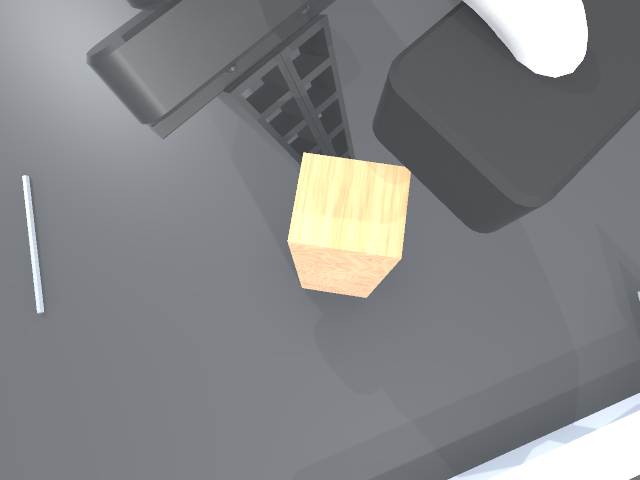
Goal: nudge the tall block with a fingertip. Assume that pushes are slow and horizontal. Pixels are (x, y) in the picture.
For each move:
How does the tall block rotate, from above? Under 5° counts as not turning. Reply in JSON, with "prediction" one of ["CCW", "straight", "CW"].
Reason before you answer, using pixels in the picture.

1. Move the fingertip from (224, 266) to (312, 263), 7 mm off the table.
Center of mass: (342, 243)
The line of the push goes through the center of mass.
That leaves almost no lever to turn it.
Answer: {"prediction": "straight"}
